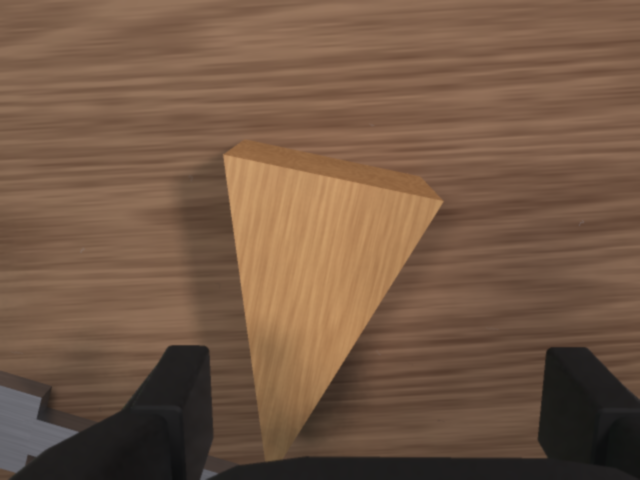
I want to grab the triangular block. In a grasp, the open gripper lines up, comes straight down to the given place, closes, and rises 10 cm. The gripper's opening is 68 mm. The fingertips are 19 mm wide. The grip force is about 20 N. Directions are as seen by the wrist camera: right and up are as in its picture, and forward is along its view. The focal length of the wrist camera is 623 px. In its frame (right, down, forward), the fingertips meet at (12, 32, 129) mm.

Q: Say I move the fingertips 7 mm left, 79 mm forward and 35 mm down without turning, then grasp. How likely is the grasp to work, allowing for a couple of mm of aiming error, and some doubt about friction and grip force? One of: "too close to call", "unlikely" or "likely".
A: likely
